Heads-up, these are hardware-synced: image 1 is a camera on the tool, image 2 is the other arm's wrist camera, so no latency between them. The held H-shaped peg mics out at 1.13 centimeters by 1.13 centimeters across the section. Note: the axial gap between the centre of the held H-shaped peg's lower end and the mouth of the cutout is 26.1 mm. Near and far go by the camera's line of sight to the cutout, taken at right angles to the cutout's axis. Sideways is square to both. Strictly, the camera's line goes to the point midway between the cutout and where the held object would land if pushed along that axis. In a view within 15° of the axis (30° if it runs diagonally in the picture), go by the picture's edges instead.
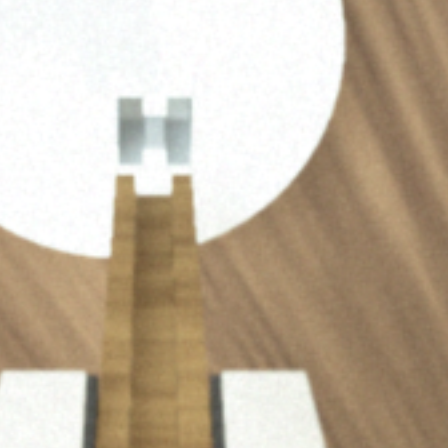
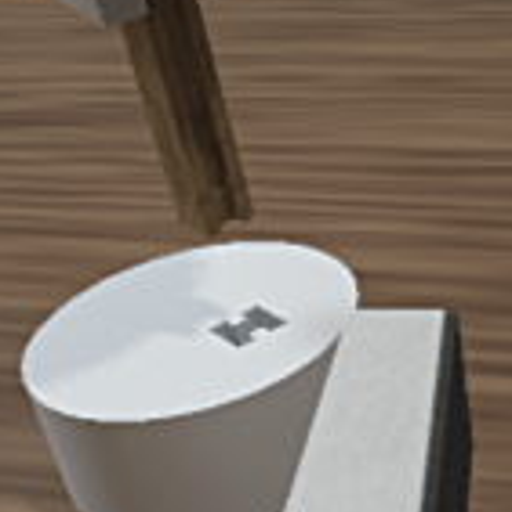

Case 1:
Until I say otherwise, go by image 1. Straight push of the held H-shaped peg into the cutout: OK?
Yes. It's lined up and straight, so push it straight in.
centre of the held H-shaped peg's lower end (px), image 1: (153, 206)
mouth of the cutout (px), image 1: (154, 132)
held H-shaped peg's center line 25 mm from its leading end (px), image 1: (153, 298)
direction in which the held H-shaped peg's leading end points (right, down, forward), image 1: [0.00, -0.57, 0.82]
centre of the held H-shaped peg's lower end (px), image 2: (218, 222)
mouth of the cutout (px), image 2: (247, 326)
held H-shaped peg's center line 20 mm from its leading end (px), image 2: (193, 135)
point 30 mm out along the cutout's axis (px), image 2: (213, 205)
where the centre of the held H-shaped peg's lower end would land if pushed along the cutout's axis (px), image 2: (247, 326)
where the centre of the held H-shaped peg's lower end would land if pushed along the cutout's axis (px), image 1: (153, 132)
